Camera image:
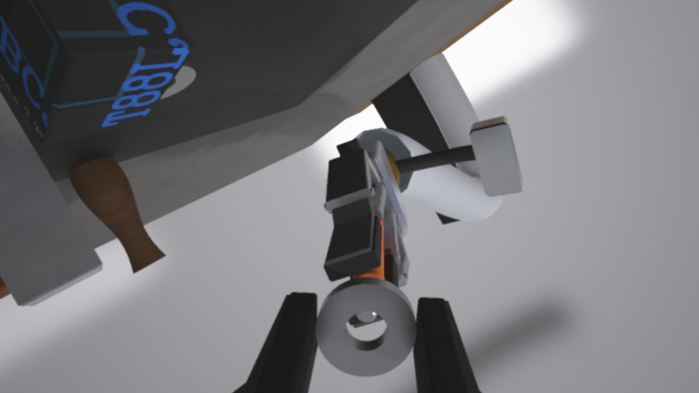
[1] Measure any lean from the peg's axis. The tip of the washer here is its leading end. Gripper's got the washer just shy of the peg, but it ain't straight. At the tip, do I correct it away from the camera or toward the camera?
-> Toward
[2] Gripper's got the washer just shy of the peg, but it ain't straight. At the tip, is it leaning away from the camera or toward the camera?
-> Away
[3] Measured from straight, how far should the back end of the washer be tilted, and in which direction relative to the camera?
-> 10°, away from the camera
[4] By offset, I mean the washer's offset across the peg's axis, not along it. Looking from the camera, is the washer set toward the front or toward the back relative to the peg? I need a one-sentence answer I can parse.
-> It is set toward the front.
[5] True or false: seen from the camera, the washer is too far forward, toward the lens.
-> True
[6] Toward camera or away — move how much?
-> 12 mm away from the camera.
